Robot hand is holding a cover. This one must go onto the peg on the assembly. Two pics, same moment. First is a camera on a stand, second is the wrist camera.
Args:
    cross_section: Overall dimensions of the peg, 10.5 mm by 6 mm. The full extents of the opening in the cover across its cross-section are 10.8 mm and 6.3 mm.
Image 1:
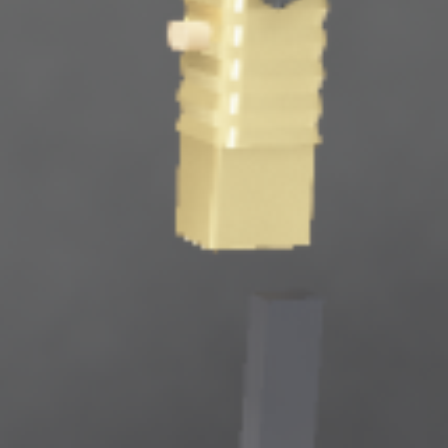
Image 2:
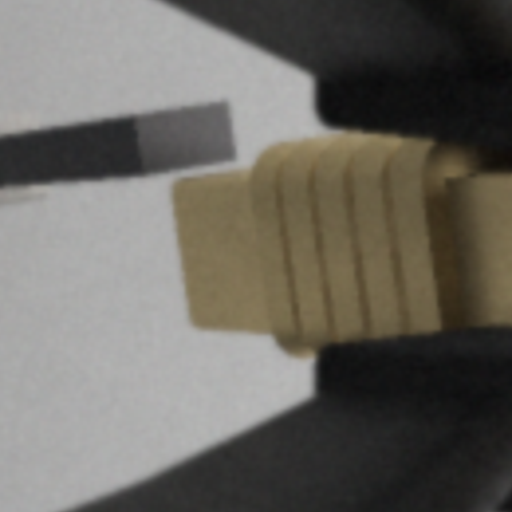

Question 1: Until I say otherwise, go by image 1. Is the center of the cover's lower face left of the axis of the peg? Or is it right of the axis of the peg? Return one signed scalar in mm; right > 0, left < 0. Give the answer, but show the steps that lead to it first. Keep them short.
Leading end at (242, 238), peg at (287, 295)
Gap along the axis ≈ 7.2 mm
Pushed straight on, it lands at (239, 281)
Its miss has a component of 48.4 px left
Scale that way ≈ 6.03 px/mm
Offset = 48.4 / 6.03 = 8.0 mm
Answer: -8.0
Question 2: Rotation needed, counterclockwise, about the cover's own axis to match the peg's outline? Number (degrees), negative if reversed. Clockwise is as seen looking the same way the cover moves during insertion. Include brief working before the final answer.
Across its leading end, its midline runs from (192, 241) to (291, 236)
Matched to the peg, that would run from (192, 241) to (290, 235)
So it's rolled about 1° clockwise
Answer: 1
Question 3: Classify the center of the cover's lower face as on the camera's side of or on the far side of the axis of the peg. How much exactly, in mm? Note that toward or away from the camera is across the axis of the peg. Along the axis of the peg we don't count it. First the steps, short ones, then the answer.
Image 1: leading end at (242, 238), peg at (287, 295)
Image 2: leading end at (263, 239), peg at (186, 138)
Let g be the gap along the axis, d the offset away from image 1's camera, and s the offset to the right in image 1
s ≈ -8.0 mm
In image 1 it looks 8.7 mm out along the axis: 0.97 g + 0.23 d = 8.7
In image 2 it looks 10.4 mm across the axis (down is positive): 0.89 d - 0.46 s = 10.4
Solving: g = 7.2 mm, d = 7.6 mm
Answer: 7.6 mm to the far side
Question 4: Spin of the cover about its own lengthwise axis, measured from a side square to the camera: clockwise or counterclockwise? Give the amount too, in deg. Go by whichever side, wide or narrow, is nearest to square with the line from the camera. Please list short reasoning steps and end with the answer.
Across its leading end, its midline runs from (192, 241) to (291, 236)
Square to the camera, that would run from (186, 235) to (298, 242)
So it's rolled about 29° counterclockwise
Answer: 29 degrees counterclockwise
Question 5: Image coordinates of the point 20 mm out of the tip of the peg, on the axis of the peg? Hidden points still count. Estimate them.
(294, 175)
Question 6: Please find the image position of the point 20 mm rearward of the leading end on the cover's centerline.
(248, 120)
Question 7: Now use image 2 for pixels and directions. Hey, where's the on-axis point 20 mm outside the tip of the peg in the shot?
(283, 127)
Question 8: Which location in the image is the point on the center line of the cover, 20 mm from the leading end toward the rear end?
(373, 238)
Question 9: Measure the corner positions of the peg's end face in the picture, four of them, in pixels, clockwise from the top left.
(134, 115), (228, 100), (237, 160), (143, 177)
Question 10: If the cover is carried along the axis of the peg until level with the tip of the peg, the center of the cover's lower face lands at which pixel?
(230, 240)
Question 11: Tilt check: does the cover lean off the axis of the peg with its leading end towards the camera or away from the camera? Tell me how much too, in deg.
0 degrees
